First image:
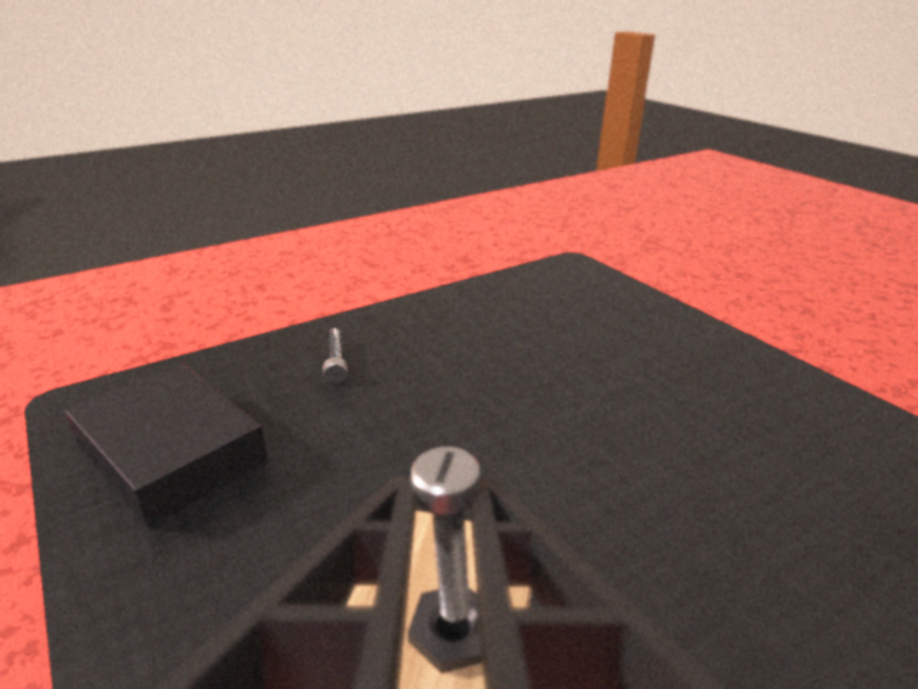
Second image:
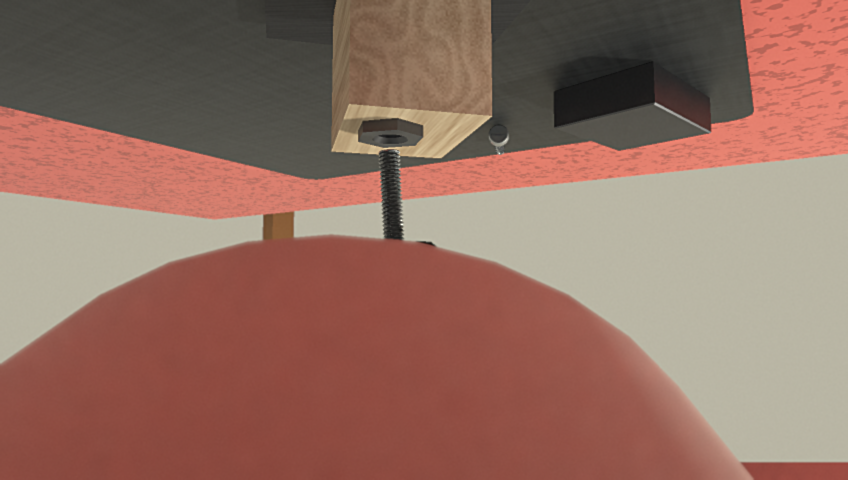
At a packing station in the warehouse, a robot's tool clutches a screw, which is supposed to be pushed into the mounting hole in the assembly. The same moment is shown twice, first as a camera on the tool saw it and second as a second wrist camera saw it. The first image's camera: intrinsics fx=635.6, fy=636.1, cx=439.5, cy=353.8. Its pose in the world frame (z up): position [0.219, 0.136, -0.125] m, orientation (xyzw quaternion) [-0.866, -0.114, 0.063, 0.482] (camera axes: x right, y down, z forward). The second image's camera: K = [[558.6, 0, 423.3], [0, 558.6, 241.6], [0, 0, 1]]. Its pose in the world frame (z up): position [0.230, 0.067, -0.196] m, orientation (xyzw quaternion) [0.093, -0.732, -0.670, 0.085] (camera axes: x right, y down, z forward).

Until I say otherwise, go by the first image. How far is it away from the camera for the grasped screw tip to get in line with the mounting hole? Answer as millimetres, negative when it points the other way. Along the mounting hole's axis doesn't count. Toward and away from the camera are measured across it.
-0.3
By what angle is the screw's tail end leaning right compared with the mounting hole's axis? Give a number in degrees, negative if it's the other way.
-3
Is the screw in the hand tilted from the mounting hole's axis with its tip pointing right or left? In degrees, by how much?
Right, 3°
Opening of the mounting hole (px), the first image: [453, 620]
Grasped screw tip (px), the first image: [455, 609]
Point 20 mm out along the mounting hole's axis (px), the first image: [454, 552]
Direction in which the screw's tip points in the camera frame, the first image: [0.06, 0.85, 0.53]
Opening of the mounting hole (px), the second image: [390, 139]
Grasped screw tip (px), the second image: [389, 151]
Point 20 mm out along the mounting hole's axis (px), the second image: [389, 212]
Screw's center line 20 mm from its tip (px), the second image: [393, 224]
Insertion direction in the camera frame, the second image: [0.00, -1.00, 0.09]
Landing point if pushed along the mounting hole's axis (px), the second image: [389, 139]
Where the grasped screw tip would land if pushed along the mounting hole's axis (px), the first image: [454, 619]
